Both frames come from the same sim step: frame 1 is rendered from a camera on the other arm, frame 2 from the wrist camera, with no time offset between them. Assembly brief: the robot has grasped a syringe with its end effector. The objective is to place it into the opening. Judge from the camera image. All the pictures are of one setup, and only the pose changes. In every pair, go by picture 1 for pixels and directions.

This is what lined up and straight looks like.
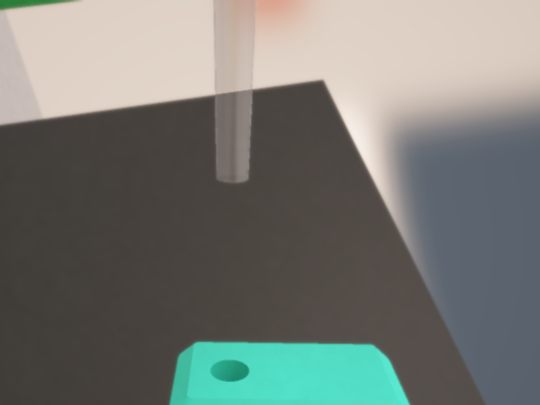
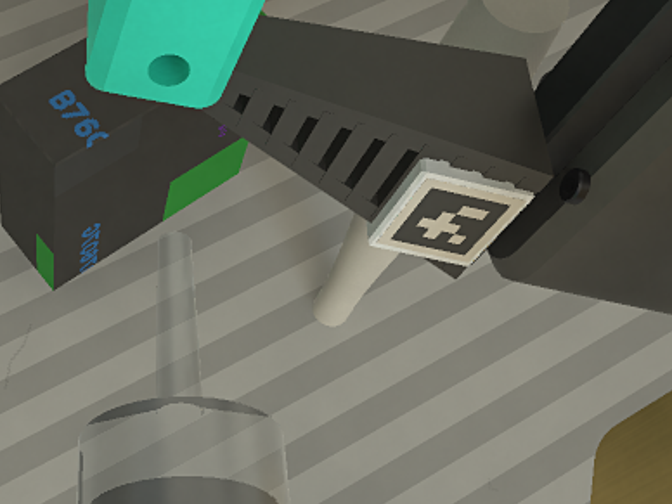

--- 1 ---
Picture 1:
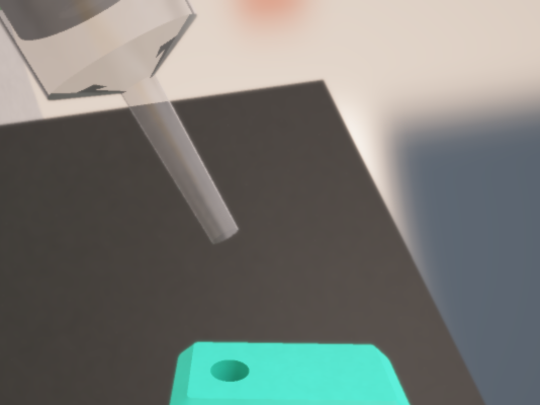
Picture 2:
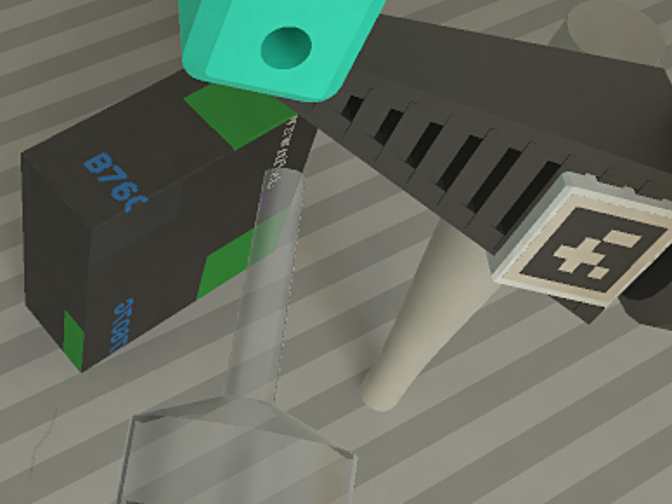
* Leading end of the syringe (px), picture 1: (225, 235)
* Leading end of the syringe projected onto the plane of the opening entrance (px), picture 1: (223, 362)
